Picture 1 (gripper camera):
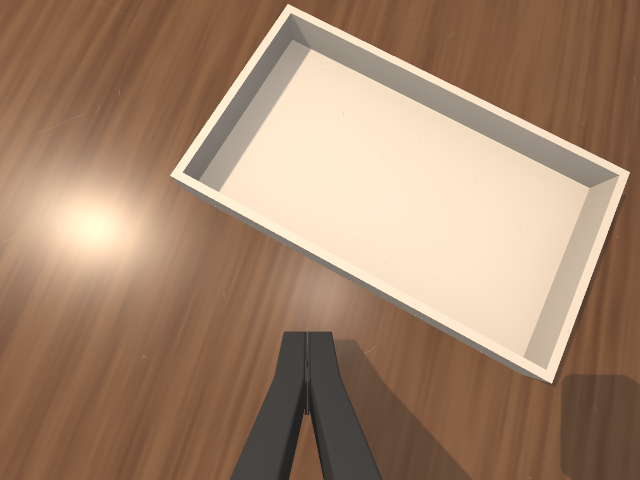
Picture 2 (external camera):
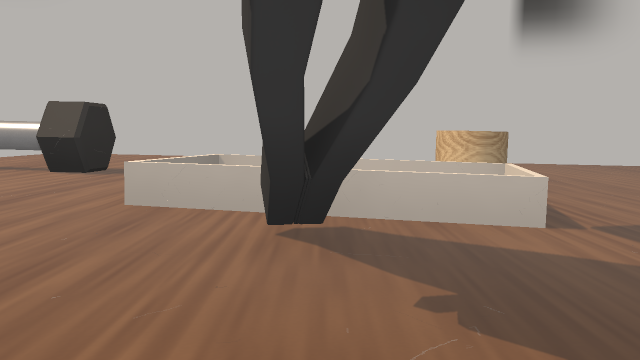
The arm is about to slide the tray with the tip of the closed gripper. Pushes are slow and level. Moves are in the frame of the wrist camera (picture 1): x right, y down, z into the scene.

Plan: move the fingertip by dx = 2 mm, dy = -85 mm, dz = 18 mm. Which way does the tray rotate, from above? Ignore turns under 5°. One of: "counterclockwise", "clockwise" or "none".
clockwise
